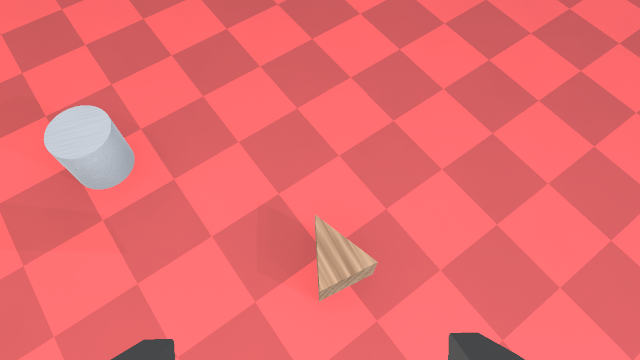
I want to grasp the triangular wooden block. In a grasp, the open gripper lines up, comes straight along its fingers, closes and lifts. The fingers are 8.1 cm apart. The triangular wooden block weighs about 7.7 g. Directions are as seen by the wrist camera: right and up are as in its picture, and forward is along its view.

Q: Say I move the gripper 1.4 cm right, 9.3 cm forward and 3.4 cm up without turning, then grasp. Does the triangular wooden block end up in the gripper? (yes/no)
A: no

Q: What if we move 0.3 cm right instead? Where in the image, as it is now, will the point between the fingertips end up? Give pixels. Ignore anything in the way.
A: (321, 357)

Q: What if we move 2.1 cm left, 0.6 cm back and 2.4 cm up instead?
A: (237, 281)

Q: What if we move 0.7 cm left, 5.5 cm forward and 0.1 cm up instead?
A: (297, 301)
